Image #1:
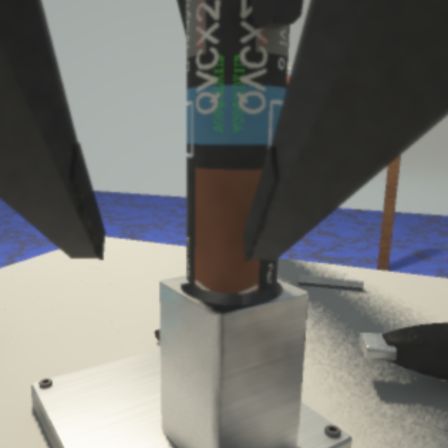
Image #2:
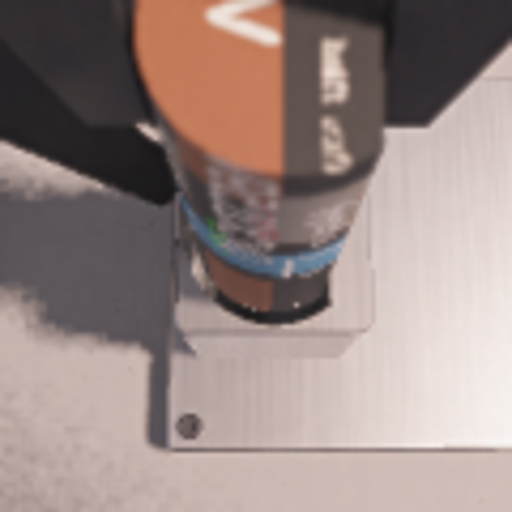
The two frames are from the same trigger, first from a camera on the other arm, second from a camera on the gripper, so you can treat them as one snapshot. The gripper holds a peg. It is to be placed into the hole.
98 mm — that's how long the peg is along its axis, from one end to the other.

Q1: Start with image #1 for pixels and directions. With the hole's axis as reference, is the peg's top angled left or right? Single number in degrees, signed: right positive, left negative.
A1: 0
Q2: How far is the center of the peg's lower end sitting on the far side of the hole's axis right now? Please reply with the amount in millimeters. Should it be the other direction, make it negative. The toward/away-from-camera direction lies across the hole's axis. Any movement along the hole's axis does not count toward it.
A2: 0
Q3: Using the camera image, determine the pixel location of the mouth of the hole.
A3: x=231, y=286
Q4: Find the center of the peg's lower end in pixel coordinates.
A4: x=231, y=277
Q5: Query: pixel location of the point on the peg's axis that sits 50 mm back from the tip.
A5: x=235, y=115
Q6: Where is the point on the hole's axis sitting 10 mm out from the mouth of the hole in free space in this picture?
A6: x=232, y=256
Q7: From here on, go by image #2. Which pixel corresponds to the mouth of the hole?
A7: x=275, y=234
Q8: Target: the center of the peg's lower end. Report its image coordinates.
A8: x=274, y=231
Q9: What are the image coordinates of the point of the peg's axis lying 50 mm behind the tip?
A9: x=281, y=159
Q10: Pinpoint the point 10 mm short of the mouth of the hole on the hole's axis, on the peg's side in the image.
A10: x=276, y=223
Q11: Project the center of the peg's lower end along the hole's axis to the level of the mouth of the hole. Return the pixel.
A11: x=274, y=234
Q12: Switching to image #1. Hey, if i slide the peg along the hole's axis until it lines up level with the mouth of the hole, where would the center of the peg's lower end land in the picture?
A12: x=231, y=286
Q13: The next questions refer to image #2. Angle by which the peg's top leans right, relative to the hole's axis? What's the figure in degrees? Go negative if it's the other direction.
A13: 0
